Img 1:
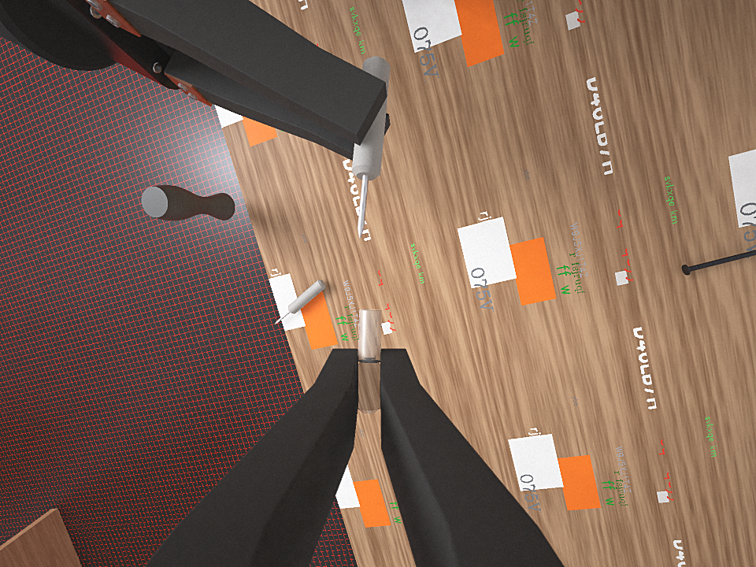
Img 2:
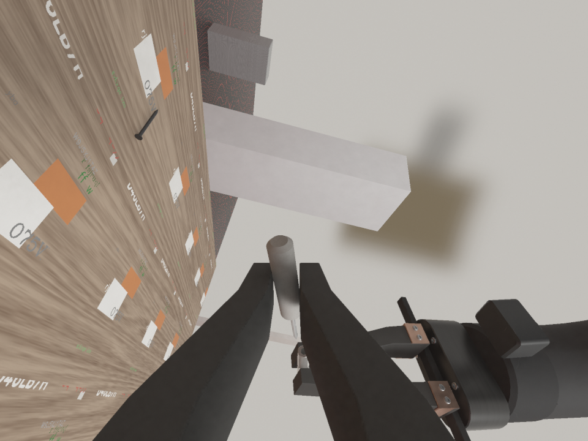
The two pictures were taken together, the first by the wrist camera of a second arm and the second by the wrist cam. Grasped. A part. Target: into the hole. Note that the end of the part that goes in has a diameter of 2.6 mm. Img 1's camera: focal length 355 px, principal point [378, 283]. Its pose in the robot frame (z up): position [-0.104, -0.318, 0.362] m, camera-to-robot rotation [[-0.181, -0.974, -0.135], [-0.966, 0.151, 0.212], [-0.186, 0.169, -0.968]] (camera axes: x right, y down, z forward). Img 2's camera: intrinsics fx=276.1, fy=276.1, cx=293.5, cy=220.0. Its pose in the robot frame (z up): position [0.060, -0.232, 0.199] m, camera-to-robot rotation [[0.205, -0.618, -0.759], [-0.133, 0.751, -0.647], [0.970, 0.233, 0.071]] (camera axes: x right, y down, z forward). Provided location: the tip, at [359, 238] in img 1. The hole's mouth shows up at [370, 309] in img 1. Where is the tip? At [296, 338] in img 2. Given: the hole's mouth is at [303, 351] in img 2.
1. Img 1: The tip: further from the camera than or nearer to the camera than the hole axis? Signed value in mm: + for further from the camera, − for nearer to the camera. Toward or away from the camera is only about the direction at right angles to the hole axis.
6.0

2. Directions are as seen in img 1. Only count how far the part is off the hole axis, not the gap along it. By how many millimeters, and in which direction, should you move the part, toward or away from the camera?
6.0 mm toward the camera

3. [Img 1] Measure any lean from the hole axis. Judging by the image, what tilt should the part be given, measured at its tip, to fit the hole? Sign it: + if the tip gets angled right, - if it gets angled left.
4°

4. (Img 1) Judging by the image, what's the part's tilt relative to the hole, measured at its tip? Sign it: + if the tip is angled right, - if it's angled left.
-4°

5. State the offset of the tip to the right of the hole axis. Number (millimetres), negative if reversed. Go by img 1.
-4.7

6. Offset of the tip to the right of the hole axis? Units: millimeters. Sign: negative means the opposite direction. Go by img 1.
-4.7

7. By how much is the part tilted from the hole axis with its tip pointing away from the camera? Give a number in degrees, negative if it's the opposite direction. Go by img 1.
-5

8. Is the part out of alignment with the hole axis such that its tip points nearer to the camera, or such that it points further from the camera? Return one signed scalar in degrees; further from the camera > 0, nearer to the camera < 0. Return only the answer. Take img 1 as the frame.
-5

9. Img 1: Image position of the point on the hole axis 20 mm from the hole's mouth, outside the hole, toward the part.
[371, 255]

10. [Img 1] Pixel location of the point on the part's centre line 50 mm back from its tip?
[371, 119]

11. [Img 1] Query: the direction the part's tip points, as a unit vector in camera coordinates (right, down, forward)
[-0.09, 0.99, -0.15]

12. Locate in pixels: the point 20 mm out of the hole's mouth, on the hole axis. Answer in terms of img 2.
[304, 336]

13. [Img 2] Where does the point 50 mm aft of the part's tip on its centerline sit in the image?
[286, 281]

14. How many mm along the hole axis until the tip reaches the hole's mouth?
27.2 mm

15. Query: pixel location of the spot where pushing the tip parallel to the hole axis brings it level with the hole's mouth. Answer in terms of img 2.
[295, 359]

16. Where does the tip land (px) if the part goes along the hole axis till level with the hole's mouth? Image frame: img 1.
[358, 308]

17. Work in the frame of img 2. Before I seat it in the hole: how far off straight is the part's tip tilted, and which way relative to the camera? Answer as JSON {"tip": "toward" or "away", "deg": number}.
{"tip": "toward", "deg": 3}

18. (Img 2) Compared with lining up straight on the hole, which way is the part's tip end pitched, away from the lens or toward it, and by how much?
Toward the lens, 3°
